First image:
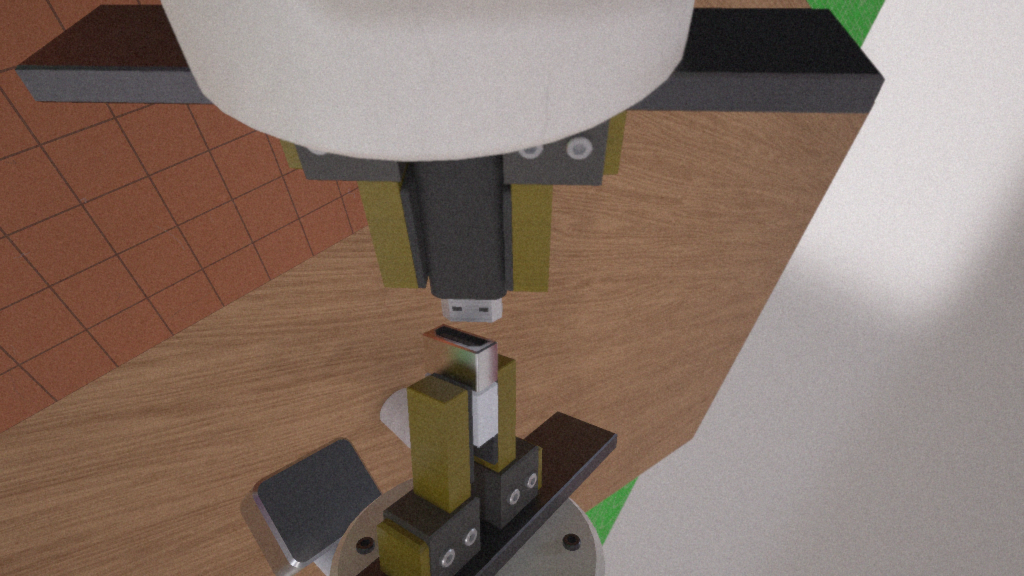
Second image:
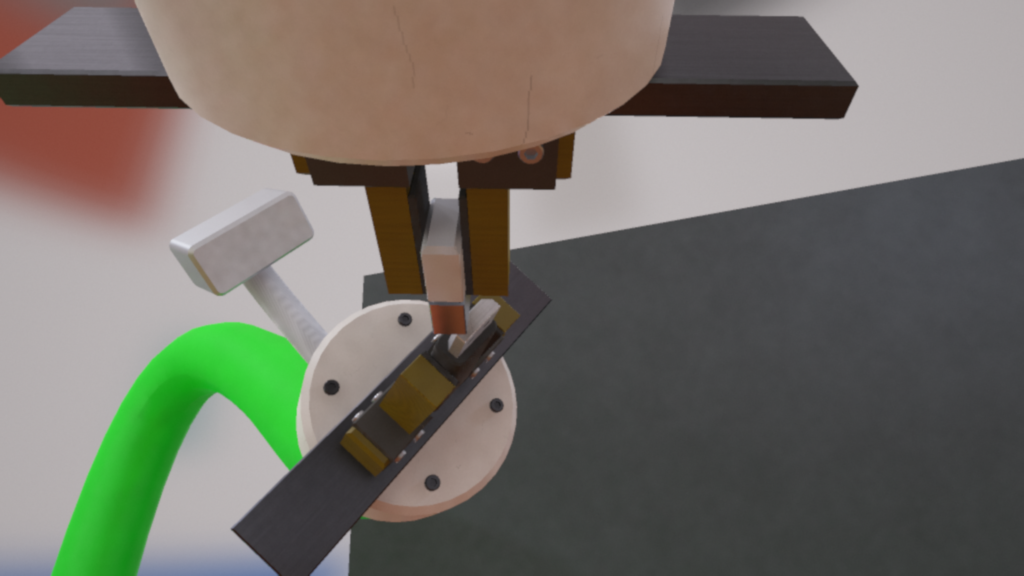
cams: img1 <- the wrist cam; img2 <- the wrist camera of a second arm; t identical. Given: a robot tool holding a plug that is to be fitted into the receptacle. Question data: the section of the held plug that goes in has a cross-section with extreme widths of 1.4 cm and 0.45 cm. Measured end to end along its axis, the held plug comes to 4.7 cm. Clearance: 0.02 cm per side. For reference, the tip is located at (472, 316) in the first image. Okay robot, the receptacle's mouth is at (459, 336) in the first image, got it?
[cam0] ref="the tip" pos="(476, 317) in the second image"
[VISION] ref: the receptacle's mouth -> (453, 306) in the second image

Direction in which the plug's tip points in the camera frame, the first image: [0.02, 0.76, 0.65]
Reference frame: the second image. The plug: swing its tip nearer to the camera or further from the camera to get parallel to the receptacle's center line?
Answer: Further
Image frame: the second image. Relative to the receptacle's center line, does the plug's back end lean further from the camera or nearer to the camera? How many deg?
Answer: 14 deg further
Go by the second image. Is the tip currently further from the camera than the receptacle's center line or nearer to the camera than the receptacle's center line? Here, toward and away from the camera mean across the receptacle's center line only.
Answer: Nearer
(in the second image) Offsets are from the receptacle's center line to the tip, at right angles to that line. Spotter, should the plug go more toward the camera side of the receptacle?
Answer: No
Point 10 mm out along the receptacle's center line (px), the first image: (458, 296)
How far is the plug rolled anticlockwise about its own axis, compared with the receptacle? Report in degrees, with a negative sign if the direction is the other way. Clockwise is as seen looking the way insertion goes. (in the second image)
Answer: +34
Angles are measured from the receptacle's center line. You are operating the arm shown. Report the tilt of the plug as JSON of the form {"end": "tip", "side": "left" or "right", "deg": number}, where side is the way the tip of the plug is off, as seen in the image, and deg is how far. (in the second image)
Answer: {"end": "tip", "side": "right", "deg": 15}
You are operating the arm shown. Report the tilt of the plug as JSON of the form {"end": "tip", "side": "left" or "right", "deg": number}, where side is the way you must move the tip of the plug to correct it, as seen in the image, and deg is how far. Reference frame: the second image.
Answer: {"end": "tip", "side": "left", "deg": 15}
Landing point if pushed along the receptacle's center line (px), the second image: (475, 308)
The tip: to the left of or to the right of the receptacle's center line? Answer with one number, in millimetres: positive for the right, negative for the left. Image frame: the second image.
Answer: +5.0
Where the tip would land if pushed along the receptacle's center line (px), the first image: (472, 329)
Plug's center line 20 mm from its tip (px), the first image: (466, 248)
